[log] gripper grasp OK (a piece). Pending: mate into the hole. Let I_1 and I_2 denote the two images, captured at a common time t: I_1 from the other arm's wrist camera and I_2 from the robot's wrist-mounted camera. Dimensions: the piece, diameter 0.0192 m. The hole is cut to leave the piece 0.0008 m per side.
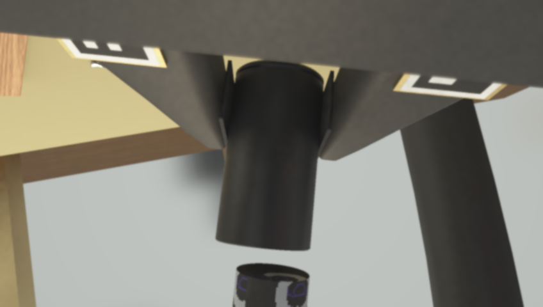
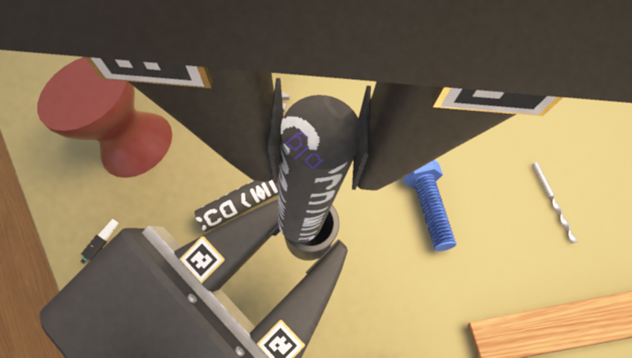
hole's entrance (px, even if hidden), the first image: (262, 244)

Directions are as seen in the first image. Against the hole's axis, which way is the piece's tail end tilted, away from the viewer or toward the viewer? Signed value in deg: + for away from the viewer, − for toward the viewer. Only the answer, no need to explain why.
5

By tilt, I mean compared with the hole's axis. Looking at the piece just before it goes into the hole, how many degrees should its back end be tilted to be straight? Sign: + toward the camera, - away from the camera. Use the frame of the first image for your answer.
+5°
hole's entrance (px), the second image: (310, 222)
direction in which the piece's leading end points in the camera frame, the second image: [-0.09, 0.32, 0.94]
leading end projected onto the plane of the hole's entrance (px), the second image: (300, 222)

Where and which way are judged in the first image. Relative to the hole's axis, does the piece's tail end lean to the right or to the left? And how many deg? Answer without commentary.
0°
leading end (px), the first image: (272, 271)
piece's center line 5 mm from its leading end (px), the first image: (271, 291)
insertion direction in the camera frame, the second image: [-0.04, 0.26, 0.96]
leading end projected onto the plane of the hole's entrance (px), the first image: (275, 246)
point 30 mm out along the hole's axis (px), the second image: (312, 209)
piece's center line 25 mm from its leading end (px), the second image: (303, 204)
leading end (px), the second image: (300, 220)

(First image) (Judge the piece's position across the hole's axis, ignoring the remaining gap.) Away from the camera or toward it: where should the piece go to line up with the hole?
Away from it

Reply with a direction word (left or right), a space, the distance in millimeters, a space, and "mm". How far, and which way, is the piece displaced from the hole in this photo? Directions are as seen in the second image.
left 4.7 mm

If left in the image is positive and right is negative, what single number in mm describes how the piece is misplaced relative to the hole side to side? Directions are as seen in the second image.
+4.7 mm

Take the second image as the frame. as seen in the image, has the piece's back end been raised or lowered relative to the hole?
it's been raised.

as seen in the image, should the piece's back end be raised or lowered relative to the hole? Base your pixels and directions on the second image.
it should be lowered.
